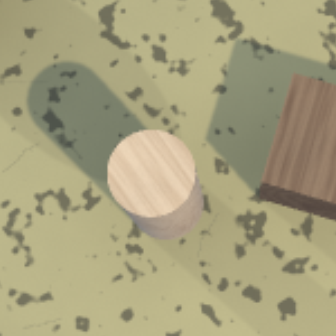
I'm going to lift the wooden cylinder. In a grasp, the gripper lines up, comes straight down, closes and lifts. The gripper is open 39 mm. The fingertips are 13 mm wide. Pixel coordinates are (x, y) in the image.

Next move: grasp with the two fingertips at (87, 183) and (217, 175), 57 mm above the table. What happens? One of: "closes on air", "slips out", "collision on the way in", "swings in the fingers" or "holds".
holds
